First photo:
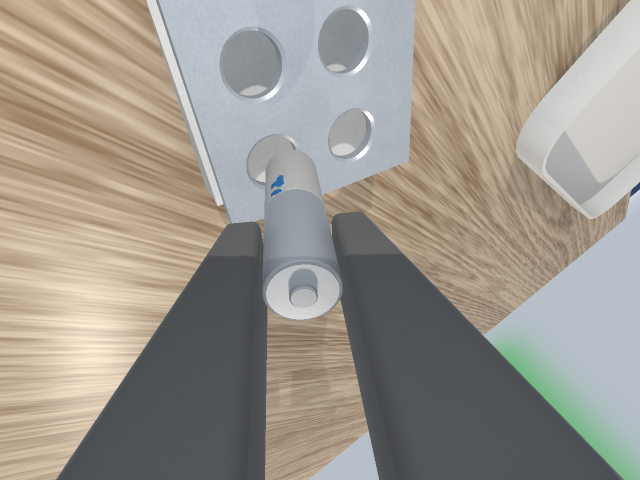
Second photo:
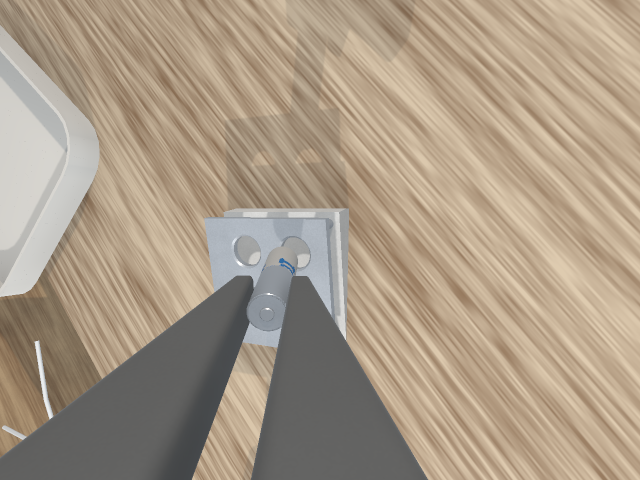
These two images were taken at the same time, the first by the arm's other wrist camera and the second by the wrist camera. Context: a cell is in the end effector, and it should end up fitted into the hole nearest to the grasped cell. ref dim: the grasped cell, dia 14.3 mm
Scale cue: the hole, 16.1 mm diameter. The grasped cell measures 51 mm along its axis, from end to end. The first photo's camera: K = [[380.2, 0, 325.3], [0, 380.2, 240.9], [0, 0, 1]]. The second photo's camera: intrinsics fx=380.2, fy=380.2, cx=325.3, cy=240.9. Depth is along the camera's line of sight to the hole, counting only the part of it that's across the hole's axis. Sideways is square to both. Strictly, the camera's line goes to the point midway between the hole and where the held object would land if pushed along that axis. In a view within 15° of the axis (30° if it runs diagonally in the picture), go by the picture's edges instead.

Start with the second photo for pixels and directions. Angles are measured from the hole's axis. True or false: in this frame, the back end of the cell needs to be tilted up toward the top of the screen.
True

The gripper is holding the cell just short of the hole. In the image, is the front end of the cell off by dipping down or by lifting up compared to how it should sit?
up

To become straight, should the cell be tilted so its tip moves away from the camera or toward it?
It should be tilted so its tip moves toward the camera.

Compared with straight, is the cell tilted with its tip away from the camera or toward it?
It's tilted with its tip away from the camera.

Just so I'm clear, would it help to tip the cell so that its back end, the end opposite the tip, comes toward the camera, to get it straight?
No

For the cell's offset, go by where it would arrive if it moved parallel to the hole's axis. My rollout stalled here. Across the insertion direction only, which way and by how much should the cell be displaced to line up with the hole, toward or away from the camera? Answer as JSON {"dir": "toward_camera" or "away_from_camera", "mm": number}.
{"dir": "toward_camera", "mm": 1}

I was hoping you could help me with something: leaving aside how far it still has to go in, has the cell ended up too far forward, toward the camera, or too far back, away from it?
back
